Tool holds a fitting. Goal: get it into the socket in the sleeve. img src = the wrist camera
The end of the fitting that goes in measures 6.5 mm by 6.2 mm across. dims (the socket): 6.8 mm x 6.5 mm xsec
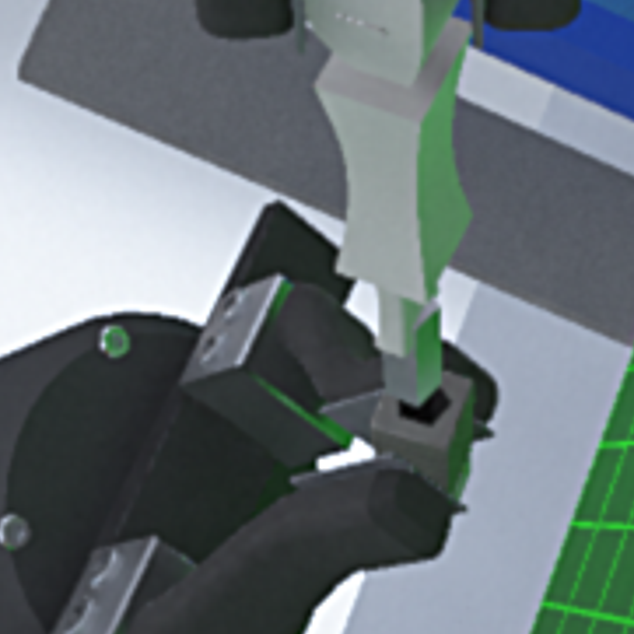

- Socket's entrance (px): (422,401)
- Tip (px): (411,381)
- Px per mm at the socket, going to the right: 8.2
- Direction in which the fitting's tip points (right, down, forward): [0.03, 0.53, 0.85]
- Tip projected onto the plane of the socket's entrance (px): (413,444)

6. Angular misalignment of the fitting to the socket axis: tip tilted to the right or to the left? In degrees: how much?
Right, 1°

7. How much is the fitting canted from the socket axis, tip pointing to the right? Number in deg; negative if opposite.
1

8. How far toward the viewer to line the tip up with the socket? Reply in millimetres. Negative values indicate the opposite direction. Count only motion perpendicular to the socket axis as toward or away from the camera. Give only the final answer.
-6

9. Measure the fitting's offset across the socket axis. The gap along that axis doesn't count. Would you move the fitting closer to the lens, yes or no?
No

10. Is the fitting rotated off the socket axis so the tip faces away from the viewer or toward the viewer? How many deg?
Away, 3°
